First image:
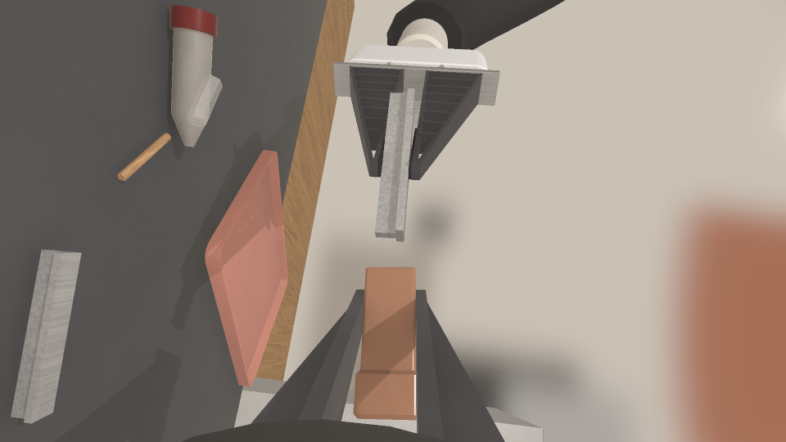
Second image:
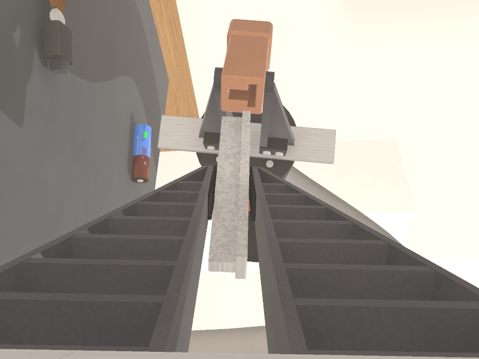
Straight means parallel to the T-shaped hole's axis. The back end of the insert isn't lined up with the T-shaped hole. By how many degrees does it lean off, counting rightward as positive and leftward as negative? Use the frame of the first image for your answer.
+3°

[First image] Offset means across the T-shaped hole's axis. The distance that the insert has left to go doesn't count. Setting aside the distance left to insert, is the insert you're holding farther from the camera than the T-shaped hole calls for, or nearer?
Nearer

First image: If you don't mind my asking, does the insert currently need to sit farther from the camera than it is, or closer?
farther

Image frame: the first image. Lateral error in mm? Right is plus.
-1.2 mm
